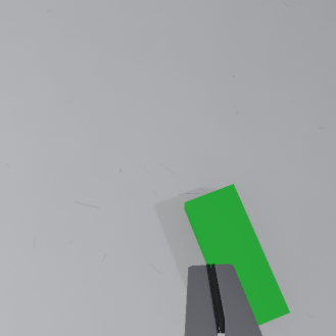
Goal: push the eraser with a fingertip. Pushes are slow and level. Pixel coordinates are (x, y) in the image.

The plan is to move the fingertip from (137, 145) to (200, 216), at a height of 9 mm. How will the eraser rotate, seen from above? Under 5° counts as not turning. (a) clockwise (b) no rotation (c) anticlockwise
b
